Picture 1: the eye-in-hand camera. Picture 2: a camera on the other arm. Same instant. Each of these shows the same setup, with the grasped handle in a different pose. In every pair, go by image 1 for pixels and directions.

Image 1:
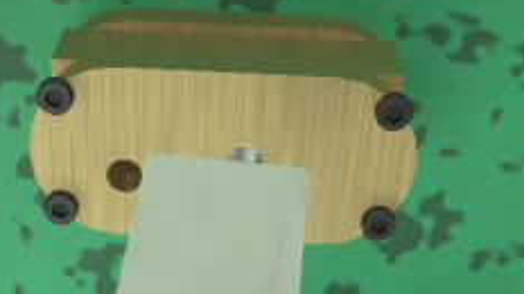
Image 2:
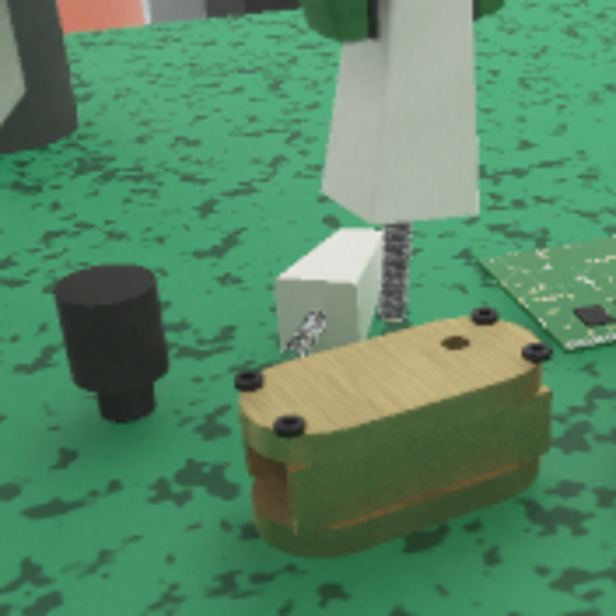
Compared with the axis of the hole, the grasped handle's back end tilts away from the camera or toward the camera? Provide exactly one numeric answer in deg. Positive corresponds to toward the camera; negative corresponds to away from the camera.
-2
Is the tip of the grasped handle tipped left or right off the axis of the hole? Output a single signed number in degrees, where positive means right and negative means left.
+7
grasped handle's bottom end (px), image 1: (246, 160)
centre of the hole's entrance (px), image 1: (124, 175)
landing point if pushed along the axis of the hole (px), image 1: (248, 116)

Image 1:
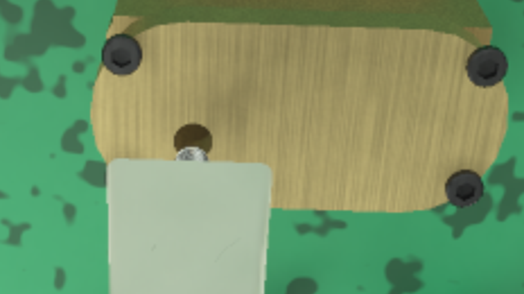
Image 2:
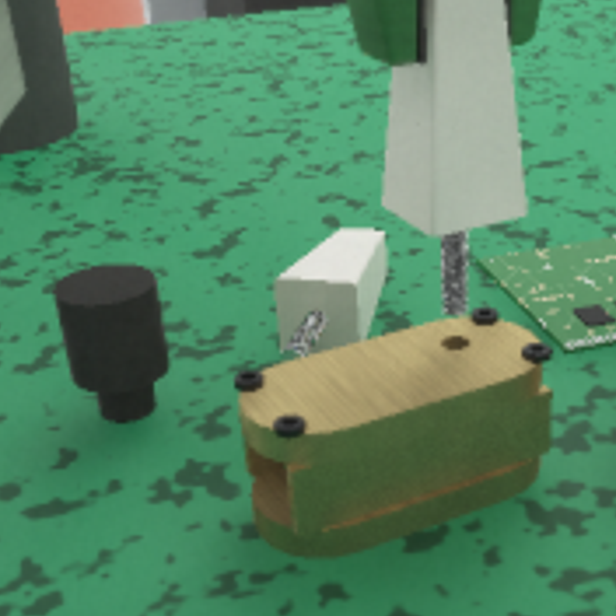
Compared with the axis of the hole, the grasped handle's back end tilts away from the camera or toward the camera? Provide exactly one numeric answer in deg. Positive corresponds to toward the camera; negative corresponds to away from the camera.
0
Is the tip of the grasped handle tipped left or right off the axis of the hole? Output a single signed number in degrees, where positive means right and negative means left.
0
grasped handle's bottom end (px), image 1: (192, 162)
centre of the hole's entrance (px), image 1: (193, 141)
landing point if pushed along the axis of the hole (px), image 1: (193, 141)

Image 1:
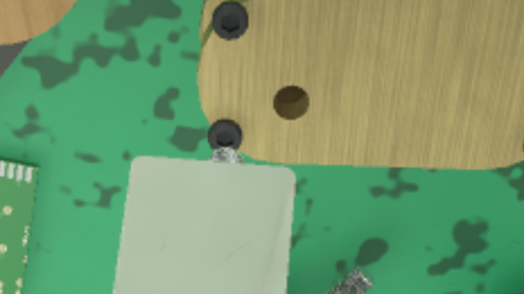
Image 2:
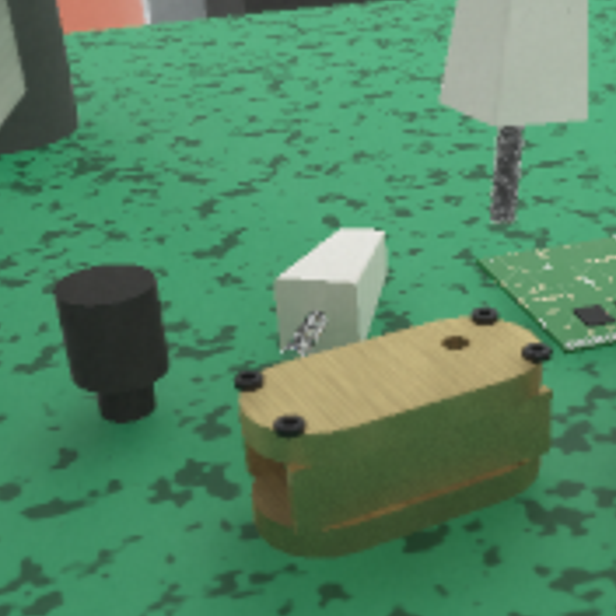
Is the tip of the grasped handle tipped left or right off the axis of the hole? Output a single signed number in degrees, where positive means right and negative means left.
+6
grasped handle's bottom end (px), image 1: (226, 163)
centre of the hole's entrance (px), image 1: (291, 102)
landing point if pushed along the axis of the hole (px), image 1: (226, 98)

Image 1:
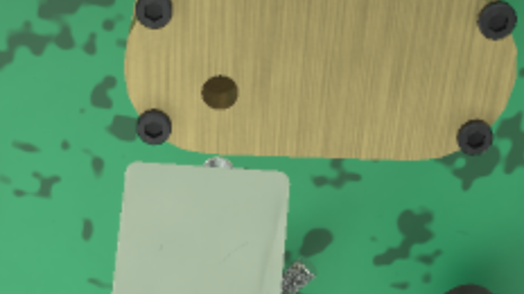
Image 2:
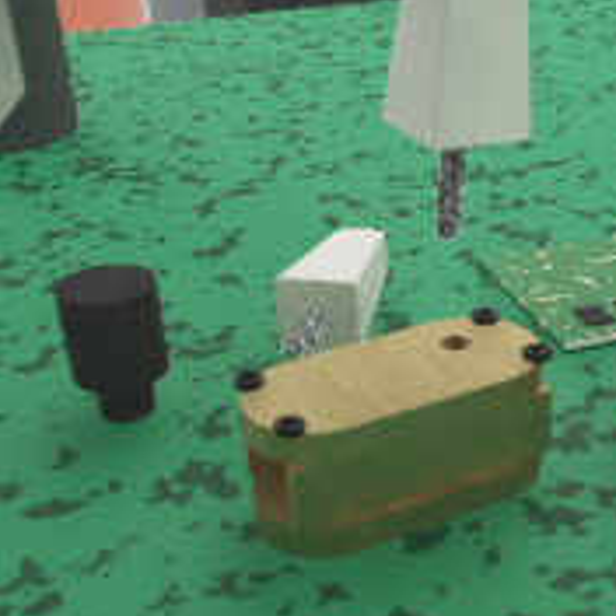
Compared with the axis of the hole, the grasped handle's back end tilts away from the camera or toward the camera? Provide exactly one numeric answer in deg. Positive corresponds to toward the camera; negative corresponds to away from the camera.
+3
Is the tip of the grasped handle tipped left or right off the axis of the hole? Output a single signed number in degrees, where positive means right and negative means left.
+4
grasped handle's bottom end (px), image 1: (218, 172)
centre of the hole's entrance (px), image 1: (219, 92)
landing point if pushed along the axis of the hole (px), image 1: (218, 110)

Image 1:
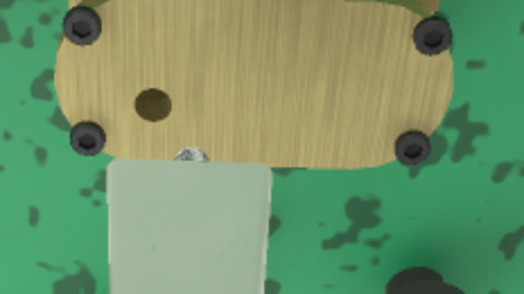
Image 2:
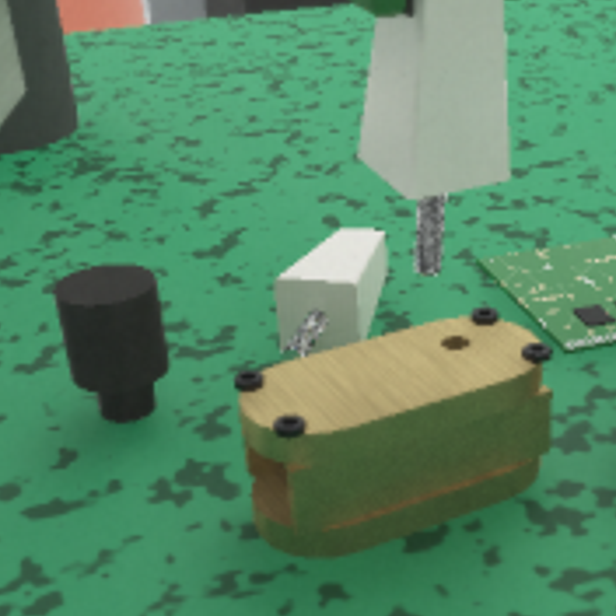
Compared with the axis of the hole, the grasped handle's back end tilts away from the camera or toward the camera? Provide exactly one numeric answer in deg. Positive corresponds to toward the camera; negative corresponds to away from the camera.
+7
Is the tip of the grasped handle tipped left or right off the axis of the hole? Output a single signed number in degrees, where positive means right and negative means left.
+1
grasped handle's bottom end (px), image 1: (192, 162)
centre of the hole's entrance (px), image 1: (153, 105)
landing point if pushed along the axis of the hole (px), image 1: (193, 100)

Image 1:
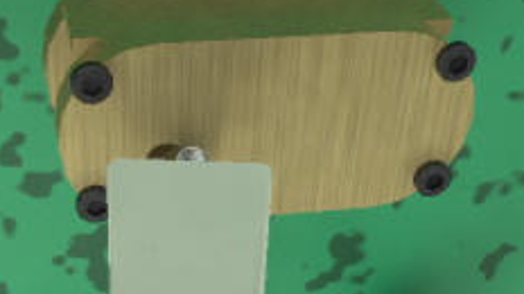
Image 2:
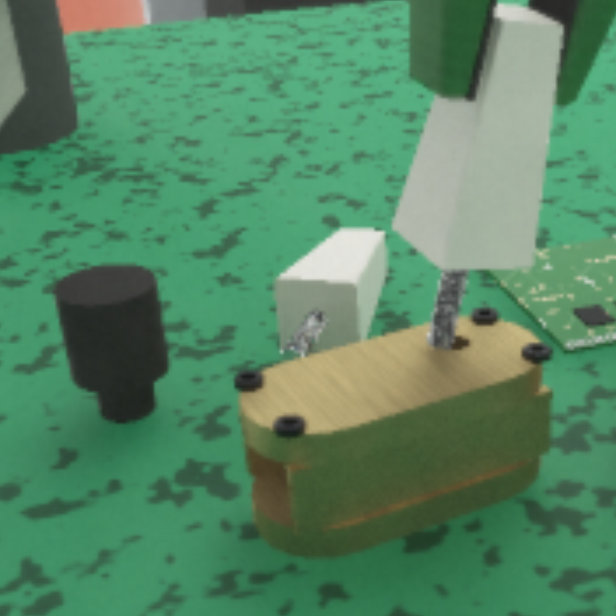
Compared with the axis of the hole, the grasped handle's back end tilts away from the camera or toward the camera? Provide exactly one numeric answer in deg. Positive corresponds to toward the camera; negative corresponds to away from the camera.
+9
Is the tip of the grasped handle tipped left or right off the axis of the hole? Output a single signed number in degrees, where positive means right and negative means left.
+10
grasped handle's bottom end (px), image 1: (192, 162)
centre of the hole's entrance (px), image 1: (165, 161)
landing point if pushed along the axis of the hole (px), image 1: (191, 160)
